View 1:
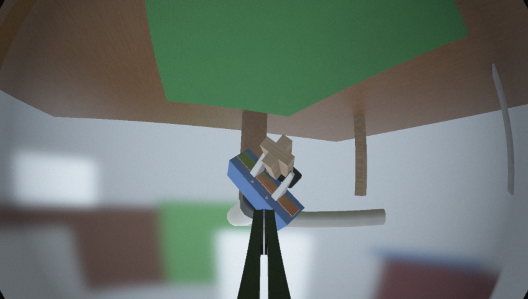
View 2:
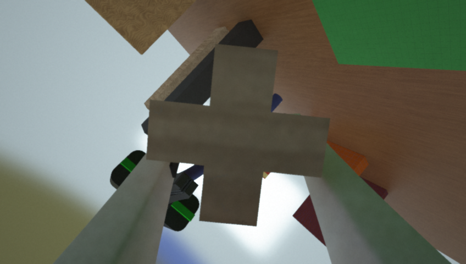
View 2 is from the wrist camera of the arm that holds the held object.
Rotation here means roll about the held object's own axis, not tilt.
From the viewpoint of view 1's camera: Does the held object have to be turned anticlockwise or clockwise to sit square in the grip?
Clockwise
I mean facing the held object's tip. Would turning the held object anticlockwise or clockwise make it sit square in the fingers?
Clockwise
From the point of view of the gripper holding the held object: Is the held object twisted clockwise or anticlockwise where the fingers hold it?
Clockwise
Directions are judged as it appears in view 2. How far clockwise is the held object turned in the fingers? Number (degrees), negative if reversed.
9
